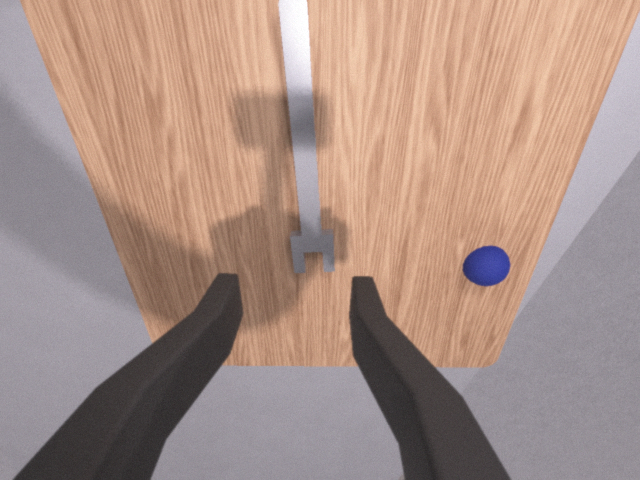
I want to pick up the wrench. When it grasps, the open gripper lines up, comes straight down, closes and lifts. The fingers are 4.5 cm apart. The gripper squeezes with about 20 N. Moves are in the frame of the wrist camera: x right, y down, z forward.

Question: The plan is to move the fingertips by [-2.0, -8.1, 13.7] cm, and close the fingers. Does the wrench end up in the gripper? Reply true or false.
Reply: false
